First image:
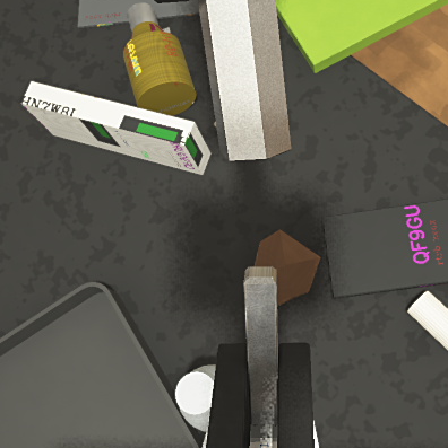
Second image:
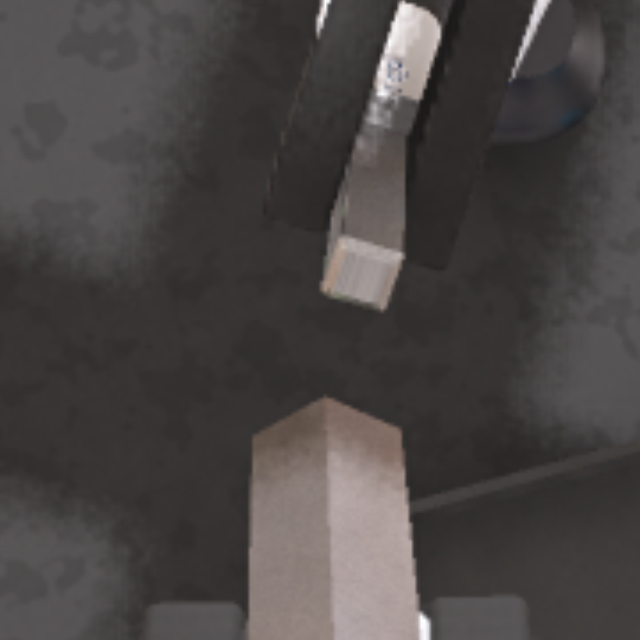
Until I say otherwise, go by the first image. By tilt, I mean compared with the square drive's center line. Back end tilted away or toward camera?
away
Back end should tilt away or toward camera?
toward
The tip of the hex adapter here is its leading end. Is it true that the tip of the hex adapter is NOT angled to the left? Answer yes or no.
yes
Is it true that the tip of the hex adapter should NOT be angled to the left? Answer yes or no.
no
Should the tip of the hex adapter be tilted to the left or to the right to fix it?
The tip should be tilted to the left.
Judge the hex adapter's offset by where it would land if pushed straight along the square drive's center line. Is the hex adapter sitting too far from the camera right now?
Yes
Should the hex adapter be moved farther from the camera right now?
No
